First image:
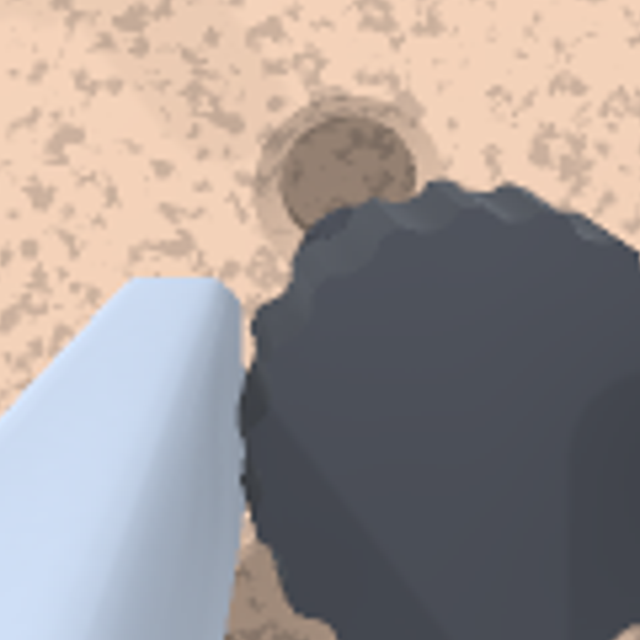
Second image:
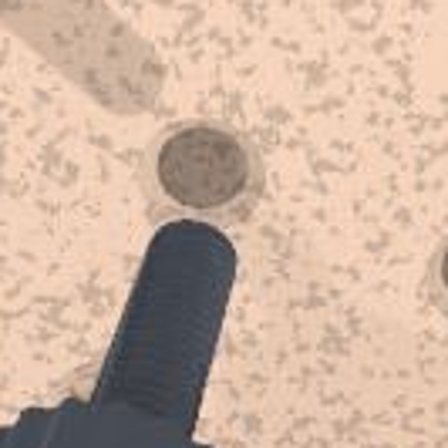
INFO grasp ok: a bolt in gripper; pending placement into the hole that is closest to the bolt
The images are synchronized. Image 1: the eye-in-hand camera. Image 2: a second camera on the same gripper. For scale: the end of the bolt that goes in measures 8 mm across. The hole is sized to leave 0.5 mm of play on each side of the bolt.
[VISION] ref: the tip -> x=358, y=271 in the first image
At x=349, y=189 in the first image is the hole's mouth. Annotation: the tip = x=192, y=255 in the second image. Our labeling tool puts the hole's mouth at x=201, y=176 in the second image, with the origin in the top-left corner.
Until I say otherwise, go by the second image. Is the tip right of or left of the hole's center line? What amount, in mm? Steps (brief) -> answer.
Tip at x=192, y=255, hole at x=201, y=176
Gap along the axis ≈ 16.2 mm
Pushed straight in, it lands at x=202, y=173
Its miss has a component of 0.9 px right
Scale that way ≈ 10.42 px/mm
Offset = 0.9 / 10.42 = 0.1 mm
Final answer: right, 0.1 mm
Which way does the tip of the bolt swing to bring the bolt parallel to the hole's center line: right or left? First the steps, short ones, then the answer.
Tip at x=192, y=255
20 mm back along its center line: x=143, y=411
If it were straight, that would be at x=176, y=393
The difference has a component of 31.4 px left
At about 13.89 px/mm, that's 31.4 / 13.89 = 2.3 mm
Its tail end leans asin(2.3 / 20) = 7° that way, so its tip points right
Final answer: left
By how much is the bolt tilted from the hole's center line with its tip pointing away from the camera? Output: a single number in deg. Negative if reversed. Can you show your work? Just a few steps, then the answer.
Tip at x=192, y=255
20 mm back along its center line: x=143, y=411
If it were straight, that would be at x=176, y=393
The difference has a component of 24.0 px away from the camera
At about 11.3 px/mm, that's 24.0 / 11.3 = 2.1 mm
Its tail end leans asin(2.1 / 20) = 6° that way, so its tip points towards the camera
Final answer: -6
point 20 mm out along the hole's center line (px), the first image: x=362, y=287
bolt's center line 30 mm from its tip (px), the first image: x=458, y=405
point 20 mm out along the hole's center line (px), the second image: x=188, y=282
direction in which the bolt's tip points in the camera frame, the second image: [0.24, -0.53, 0.81]
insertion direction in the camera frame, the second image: [0.12, -0.46, 0.88]
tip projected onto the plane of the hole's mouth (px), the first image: x=348, y=194
